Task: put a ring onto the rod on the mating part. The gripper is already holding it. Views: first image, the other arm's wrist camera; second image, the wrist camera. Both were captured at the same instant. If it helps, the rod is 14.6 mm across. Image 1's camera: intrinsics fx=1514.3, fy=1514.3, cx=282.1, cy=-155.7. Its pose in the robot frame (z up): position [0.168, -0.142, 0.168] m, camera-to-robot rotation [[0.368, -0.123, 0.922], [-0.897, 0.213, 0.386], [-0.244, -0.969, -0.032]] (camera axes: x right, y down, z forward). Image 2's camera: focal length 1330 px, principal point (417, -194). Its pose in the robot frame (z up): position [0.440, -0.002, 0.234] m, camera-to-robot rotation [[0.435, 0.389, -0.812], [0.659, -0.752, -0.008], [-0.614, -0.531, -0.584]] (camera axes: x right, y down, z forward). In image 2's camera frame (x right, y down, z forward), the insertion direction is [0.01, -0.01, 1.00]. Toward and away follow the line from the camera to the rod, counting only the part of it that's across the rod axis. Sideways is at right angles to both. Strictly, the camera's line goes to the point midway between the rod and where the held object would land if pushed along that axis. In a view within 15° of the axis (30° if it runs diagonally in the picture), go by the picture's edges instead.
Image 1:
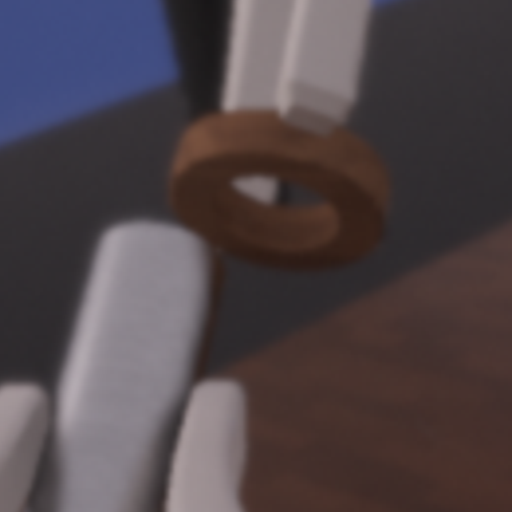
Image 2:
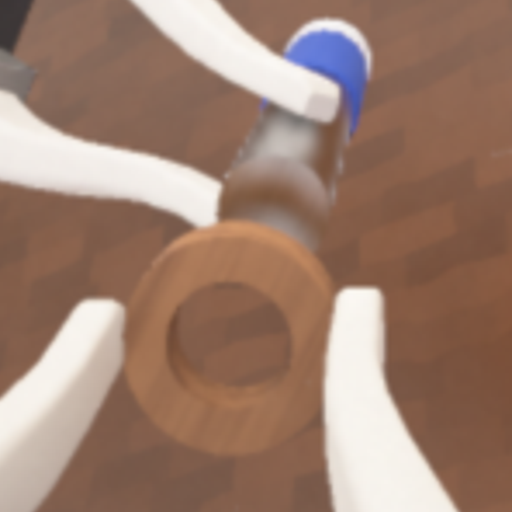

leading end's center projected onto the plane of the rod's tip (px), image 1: (263, 275)
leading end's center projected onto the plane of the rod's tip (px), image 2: (247, 300)
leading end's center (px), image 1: (275, 214)
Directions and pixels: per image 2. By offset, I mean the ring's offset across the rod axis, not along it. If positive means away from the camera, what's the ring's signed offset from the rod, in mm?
+11.6 mm
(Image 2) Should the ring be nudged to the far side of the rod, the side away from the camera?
No
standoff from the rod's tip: 8.0 mm
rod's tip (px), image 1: (162, 260)
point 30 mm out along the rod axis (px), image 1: (212, 56)
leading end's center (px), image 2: (238, 325)
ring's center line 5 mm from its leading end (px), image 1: (282, 178)
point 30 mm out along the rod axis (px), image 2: (239, 301)
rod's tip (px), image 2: (272, 212)
